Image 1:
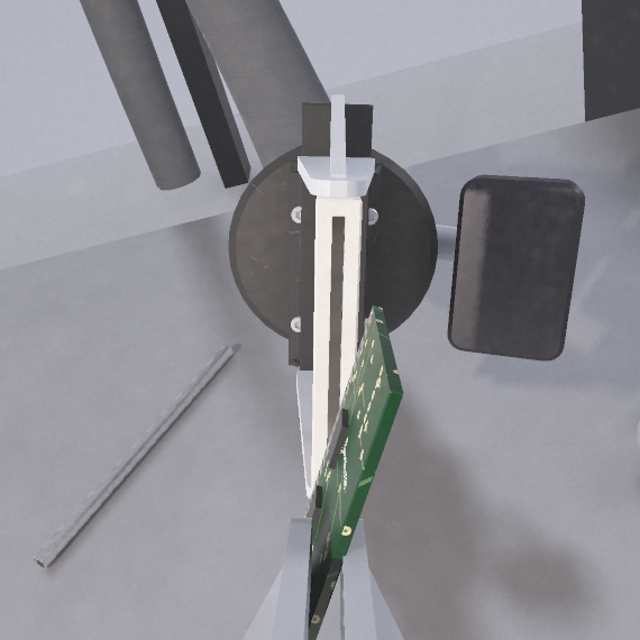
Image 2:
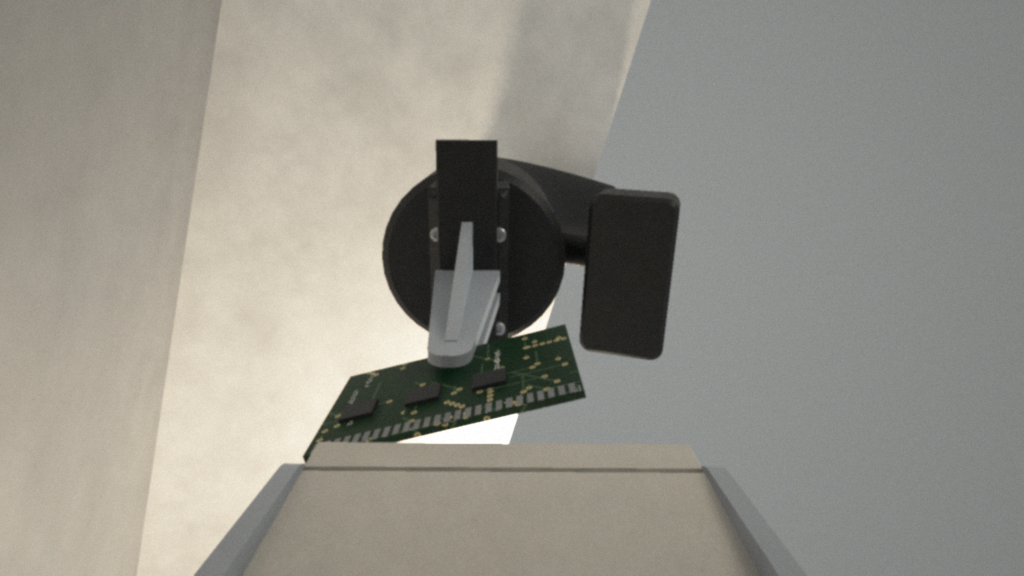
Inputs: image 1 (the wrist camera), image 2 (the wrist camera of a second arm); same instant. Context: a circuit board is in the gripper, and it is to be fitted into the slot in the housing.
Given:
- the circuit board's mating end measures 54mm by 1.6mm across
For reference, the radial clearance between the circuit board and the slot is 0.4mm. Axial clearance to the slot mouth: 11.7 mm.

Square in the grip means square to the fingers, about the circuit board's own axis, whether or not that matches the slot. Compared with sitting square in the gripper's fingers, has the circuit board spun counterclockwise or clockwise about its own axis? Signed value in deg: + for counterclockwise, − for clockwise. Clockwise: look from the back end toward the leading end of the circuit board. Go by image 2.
-15
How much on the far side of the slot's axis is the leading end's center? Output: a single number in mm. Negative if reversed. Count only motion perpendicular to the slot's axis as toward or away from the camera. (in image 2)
1.7
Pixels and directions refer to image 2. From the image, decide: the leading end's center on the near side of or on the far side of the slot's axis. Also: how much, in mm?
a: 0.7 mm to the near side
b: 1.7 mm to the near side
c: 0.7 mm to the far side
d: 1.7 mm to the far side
d
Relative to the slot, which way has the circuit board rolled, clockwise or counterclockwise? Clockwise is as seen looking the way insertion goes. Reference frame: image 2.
clockwise
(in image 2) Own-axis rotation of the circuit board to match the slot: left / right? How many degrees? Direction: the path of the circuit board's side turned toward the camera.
right, 15 degrees
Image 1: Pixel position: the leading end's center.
(330, 449)
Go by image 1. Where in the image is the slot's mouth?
(334, 363)
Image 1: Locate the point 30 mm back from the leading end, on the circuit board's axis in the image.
(328, 562)
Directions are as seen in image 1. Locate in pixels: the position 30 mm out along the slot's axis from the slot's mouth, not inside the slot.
(335, 439)
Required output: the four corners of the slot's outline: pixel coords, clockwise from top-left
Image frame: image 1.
(332, 216), (345, 216), (337, 492), (325, 492)
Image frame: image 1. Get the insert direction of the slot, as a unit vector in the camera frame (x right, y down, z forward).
[-0.01, -0.29, 0.96]
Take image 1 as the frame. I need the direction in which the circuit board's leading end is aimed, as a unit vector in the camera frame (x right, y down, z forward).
[0.00, -0.30, 0.95]
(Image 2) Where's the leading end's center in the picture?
(442, 428)
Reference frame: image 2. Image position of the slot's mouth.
(504, 463)
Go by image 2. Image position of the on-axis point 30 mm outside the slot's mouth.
(504, 381)
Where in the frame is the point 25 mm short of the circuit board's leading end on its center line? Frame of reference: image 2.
(454, 370)
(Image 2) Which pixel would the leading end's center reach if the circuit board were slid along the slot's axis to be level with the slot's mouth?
(434, 465)
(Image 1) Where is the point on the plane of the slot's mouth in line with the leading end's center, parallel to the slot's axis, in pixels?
(330, 419)
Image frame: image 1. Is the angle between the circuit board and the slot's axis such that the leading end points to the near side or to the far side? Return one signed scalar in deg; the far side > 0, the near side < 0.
0
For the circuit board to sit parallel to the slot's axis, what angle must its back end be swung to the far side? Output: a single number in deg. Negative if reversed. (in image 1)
0
